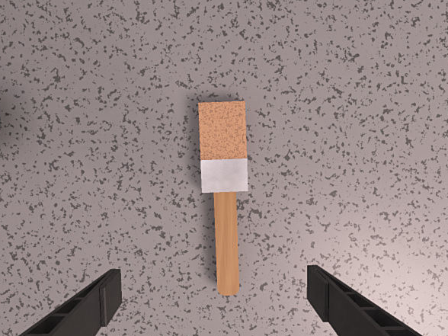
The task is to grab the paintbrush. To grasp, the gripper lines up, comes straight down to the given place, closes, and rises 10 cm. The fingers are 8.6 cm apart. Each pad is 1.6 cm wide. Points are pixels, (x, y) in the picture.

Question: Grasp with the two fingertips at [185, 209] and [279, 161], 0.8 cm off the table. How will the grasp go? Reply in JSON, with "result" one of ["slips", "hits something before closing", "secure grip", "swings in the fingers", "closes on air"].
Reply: {"result": "secure grip"}
